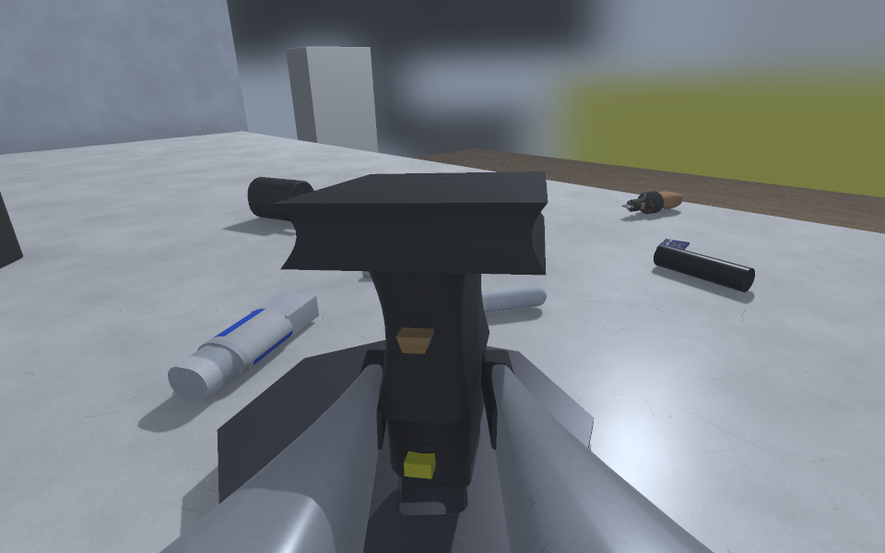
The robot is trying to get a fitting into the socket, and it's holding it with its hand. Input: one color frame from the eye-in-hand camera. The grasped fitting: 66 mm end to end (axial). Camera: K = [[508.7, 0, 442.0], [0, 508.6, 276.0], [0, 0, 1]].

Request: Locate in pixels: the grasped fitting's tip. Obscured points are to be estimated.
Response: (444, 457)

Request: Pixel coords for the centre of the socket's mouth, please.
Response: (432, 477)

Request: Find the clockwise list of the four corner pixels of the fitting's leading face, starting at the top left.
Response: (424, 430), (479, 435), (468, 489), (404, 483)

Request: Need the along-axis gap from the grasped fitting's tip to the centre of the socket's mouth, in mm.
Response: 11

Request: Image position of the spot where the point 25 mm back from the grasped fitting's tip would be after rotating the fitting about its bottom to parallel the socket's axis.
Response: (441, 369)

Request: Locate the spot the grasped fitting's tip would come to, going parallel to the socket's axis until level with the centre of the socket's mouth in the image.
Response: (445, 491)

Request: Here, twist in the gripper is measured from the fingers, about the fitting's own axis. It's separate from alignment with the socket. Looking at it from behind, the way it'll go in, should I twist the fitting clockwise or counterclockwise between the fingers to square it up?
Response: counterclockwise

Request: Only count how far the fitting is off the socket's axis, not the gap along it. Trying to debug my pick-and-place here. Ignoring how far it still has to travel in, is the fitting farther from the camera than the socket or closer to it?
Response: Closer

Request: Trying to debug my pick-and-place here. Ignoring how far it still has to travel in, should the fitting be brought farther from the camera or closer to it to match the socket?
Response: Farther

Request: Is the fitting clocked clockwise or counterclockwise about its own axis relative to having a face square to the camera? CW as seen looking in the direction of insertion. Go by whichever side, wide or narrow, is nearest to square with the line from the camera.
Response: clockwise

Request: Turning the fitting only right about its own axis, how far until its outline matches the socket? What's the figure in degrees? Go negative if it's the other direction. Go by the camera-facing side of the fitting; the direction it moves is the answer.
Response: 11

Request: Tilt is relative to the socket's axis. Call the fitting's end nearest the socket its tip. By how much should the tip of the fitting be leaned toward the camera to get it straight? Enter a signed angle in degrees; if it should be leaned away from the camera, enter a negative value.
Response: -6°

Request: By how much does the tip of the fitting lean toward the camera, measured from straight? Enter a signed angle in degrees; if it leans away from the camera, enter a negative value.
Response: 6°

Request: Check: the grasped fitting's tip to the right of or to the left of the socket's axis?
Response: right

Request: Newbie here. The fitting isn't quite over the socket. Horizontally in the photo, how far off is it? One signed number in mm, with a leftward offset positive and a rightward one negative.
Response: -3 mm
